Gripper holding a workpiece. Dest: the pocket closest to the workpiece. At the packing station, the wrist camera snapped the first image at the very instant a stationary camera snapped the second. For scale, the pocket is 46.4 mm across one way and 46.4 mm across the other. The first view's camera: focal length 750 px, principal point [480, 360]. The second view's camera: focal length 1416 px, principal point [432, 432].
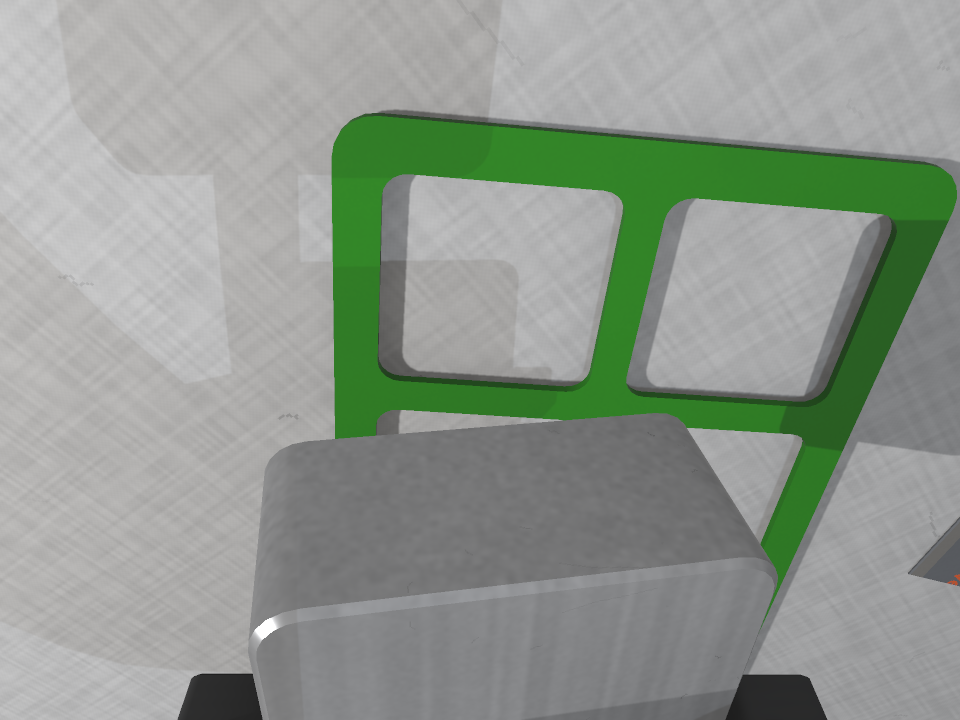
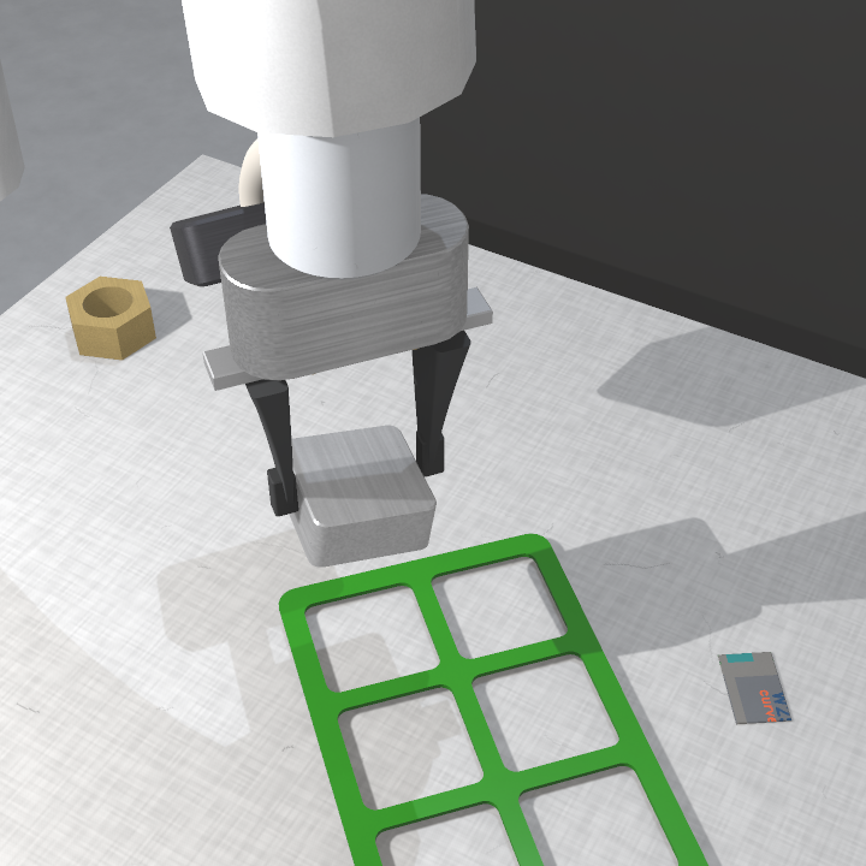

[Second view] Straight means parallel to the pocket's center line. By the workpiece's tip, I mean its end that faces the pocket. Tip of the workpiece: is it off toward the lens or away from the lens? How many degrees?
Toward the lens, 2°
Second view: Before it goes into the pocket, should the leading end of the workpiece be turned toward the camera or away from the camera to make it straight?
away
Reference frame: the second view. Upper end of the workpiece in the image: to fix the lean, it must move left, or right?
left
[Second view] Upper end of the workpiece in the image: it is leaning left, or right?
right
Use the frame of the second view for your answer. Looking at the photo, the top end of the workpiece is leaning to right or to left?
right
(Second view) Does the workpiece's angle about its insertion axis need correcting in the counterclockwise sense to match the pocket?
No.
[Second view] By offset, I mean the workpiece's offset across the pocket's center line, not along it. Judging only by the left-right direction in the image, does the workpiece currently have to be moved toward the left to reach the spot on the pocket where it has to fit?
No
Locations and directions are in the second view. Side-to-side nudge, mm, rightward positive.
4.6 mm
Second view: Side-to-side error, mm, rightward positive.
-4.6 mm
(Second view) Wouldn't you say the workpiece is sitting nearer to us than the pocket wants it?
Yes
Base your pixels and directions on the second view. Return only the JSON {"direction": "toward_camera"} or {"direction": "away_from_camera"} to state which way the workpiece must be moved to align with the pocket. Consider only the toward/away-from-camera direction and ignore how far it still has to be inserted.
{"direction": "away_from_camera"}
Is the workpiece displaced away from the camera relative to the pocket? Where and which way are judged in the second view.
No
